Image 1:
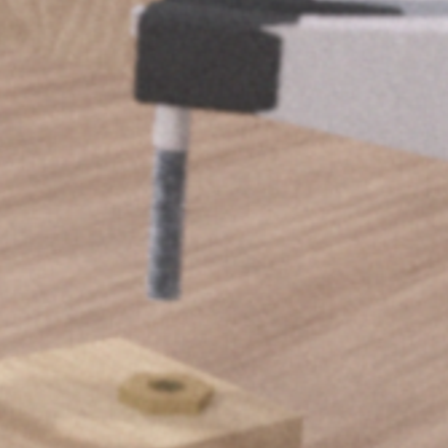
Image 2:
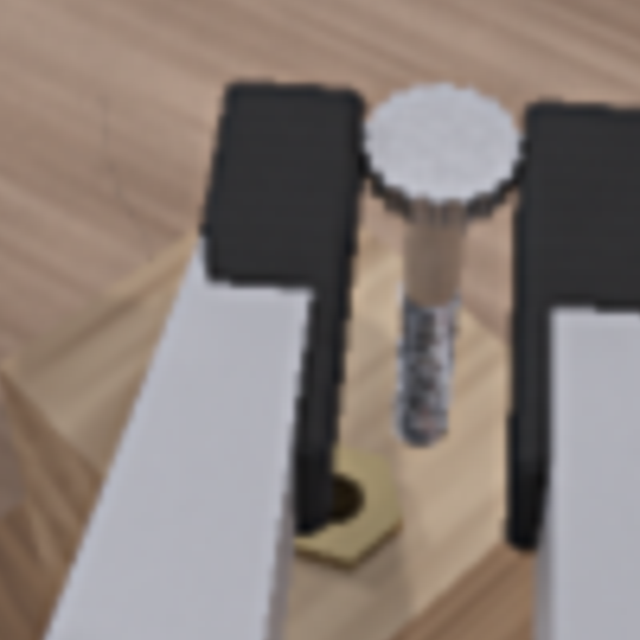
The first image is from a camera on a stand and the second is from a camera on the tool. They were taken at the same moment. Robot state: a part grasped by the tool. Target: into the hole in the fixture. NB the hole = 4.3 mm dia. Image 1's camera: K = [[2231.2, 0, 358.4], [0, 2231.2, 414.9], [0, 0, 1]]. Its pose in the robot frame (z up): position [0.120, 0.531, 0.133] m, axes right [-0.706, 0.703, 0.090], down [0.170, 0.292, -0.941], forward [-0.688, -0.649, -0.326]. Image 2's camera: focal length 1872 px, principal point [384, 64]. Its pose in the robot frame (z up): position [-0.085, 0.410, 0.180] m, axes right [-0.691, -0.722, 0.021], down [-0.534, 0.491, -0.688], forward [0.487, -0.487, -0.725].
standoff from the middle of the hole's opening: 8.0 mm
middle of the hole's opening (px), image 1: [166, 385]

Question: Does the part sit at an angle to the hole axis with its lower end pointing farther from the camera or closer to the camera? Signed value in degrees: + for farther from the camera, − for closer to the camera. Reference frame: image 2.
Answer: -1
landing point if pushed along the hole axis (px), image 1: [158, 367]
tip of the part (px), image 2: [420, 426]
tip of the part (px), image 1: [163, 297]
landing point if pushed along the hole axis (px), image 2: [416, 484]

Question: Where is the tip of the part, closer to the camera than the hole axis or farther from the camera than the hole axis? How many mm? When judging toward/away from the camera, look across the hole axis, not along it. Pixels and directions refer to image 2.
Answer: 1.4 mm farther

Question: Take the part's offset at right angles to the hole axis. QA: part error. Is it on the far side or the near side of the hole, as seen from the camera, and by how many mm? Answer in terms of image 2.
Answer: Far side, 1.4 mm

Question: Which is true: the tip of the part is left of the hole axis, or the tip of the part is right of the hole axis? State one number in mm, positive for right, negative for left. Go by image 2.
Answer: 6.0
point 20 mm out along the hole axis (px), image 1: [178, 205]
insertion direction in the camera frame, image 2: [-0.02, 0.69, 0.72]
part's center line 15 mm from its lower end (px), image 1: [170, 162]
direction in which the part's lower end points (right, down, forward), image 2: [-0.03, 0.70, 0.72]

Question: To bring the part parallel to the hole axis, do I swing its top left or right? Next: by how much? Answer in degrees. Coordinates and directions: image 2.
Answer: 0 degrees
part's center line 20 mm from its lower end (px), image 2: [433, 254]
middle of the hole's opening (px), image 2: [336, 498]
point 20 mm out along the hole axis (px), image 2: [337, 343]

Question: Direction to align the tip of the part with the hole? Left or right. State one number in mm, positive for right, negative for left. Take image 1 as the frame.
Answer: 1.0
